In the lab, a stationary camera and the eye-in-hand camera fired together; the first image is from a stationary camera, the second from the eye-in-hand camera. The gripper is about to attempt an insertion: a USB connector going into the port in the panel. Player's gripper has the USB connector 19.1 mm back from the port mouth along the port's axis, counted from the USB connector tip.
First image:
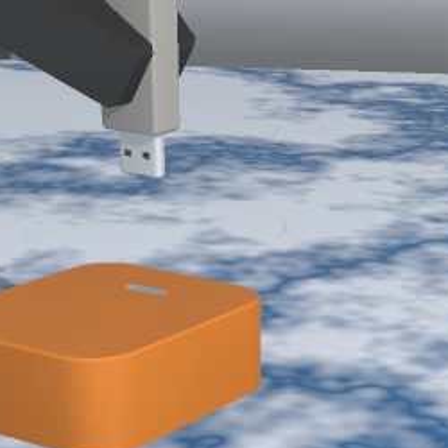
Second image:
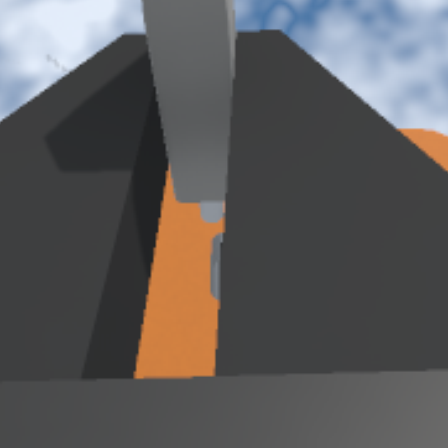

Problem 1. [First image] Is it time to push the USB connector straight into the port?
Yes. It's lined up and straight, so push it straight in.
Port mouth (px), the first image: (146, 289)
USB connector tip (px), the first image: (142, 173)
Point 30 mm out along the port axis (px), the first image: (139, 104)
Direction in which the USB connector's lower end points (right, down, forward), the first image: [-0.02, 0.91, 0.40]
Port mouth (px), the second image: (222, 265)
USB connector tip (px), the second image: (213, 188)
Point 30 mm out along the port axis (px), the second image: (207, 135)
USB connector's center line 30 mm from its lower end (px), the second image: (193, 17)
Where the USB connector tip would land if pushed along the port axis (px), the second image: (221, 265)
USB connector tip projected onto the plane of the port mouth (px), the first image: (147, 289)
